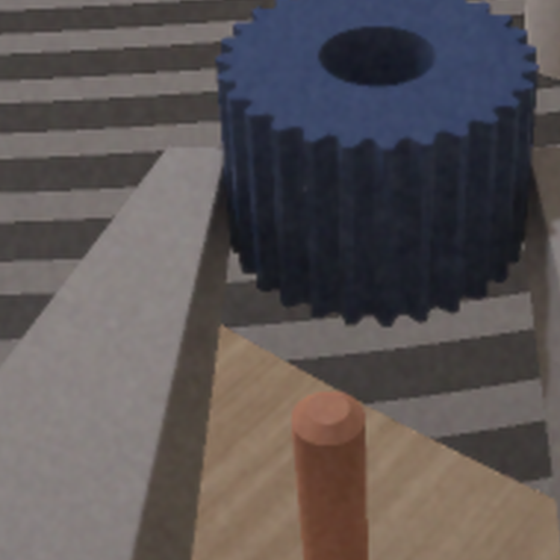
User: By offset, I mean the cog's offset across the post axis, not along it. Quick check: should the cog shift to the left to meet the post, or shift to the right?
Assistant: It should shift to the left.
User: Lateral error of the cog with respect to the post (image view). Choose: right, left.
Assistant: Right
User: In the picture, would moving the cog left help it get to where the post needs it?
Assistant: Yes
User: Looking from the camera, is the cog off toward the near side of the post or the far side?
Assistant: Far side
